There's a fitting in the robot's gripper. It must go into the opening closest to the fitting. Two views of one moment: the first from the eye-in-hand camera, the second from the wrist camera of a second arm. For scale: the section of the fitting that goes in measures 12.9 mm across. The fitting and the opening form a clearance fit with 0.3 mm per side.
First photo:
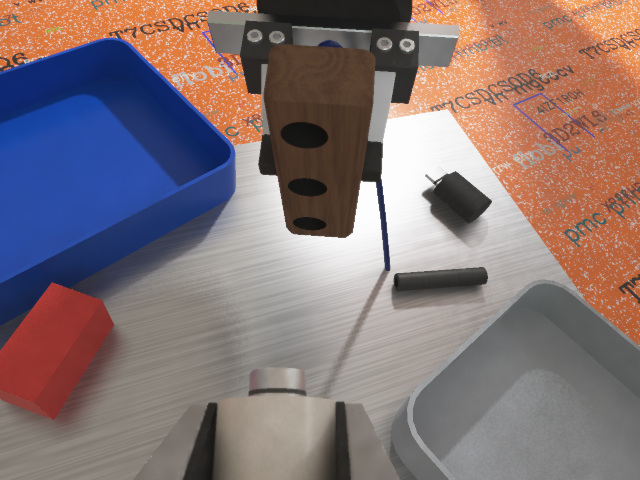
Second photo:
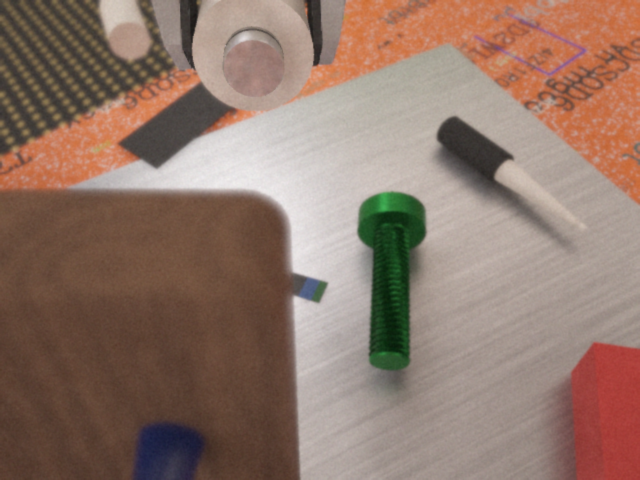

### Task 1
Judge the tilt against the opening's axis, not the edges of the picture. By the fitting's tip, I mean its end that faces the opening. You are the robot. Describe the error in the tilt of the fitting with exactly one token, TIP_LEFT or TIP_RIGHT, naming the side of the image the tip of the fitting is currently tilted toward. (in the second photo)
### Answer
TIP_RIGHT

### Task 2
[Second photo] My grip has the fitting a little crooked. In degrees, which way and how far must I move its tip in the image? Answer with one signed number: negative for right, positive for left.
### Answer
5.8°

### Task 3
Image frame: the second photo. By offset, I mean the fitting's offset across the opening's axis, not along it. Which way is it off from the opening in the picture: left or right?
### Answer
Left

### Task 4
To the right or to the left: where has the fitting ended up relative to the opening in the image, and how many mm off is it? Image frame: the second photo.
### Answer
To the left, 1 mm

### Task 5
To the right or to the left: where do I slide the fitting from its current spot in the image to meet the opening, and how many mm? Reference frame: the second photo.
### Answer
To the right, 1 mm

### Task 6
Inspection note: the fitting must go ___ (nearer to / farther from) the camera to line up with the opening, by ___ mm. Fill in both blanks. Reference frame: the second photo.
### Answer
Farther from, 3 mm

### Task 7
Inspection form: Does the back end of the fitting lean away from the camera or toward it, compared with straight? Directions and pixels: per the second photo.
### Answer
The back end leans 1.7° toward the camera.
